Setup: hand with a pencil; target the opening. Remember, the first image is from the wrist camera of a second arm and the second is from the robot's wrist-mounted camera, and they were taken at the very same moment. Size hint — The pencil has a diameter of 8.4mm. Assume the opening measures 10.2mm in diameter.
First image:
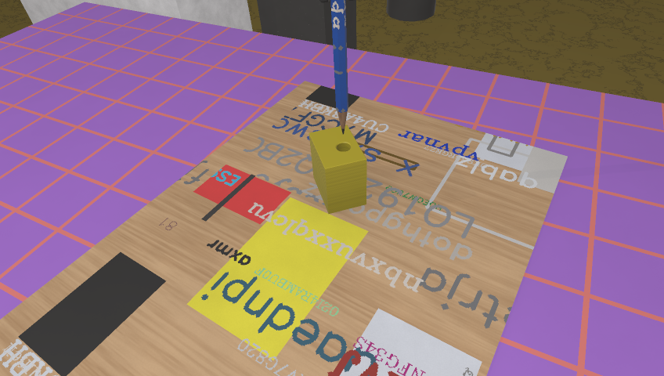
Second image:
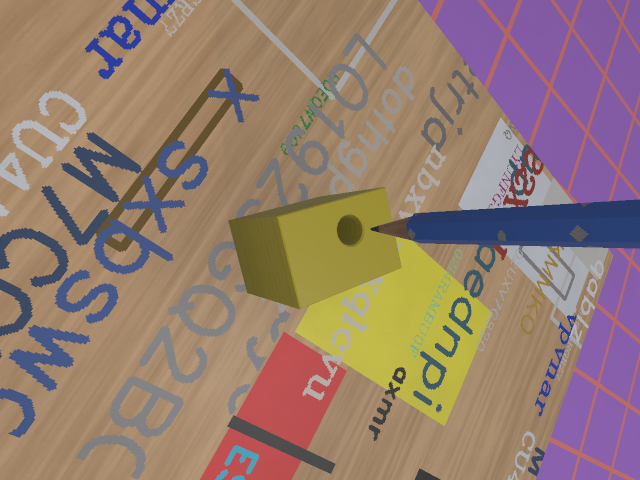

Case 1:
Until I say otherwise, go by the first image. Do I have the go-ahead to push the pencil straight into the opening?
Yes. It's lined up and straight, so guide it straight in.
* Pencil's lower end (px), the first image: (343, 133)
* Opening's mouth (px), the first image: (343, 146)
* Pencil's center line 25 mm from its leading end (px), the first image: (342, 102)
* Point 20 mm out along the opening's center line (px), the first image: (342, 123)
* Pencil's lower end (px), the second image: (371, 229)
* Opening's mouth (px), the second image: (350, 229)
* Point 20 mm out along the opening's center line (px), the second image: (390, 229)
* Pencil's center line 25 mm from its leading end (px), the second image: (431, 228)
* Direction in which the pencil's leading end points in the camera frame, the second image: [-0.52, -0.01, 0.86]
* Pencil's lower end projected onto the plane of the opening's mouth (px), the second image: (350, 229)
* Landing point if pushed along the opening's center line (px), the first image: (343, 146)
